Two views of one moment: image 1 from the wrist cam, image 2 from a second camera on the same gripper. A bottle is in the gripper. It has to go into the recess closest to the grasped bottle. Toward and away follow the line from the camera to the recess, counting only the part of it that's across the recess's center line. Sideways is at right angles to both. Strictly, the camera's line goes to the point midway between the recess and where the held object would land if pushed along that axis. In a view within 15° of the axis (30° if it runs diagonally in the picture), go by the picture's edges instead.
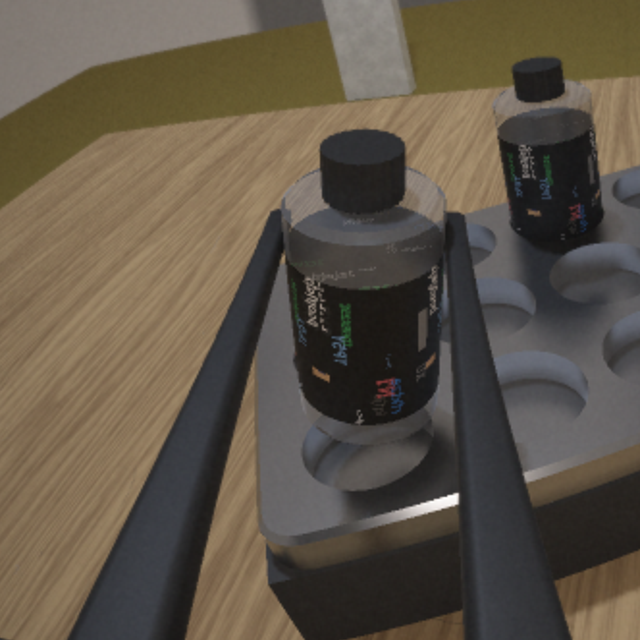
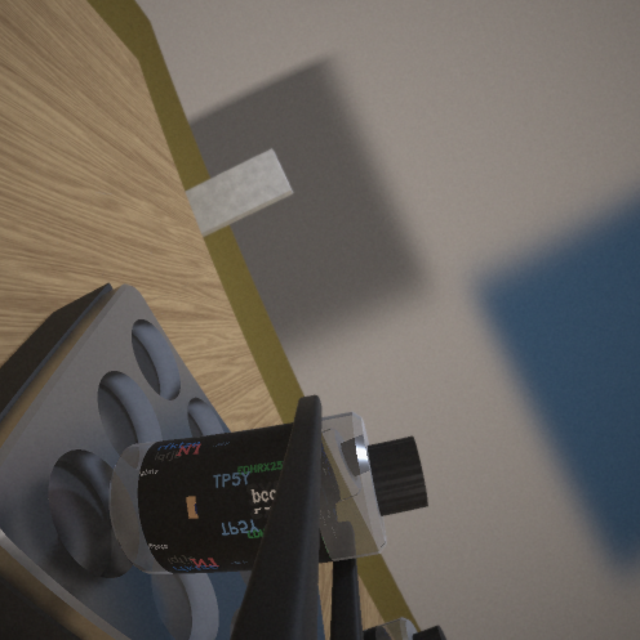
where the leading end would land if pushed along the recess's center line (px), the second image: (107, 518)
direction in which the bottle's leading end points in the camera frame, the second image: [-0.97, 0.22, 0.06]
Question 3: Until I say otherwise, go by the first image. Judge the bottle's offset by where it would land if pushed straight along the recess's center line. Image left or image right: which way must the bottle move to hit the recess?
Image left
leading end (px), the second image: (141, 508)
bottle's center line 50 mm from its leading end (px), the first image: (364, 252)
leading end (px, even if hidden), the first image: (369, 399)
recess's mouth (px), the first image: (366, 439)
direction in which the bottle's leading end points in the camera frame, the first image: [-0.02, 0.87, 0.49]
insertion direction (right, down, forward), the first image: [0.20, 0.88, 0.44]
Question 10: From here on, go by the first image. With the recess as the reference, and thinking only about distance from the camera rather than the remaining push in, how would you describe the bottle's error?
Further from the camera than the target
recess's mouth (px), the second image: (97, 513)
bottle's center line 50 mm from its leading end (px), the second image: (312, 492)
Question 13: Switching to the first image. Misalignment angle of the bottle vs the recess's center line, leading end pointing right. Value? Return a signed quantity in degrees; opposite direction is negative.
-11.1
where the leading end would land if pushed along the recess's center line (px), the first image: (380, 431)
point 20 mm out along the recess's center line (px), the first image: (349, 389)
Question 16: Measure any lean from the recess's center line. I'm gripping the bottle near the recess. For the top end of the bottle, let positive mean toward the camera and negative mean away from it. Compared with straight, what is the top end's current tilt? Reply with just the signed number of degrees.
6.0
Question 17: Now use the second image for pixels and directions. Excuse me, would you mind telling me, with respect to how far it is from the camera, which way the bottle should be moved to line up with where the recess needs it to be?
Nearer the camera
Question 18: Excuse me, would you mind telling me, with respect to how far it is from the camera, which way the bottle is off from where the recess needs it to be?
Too far from the camera
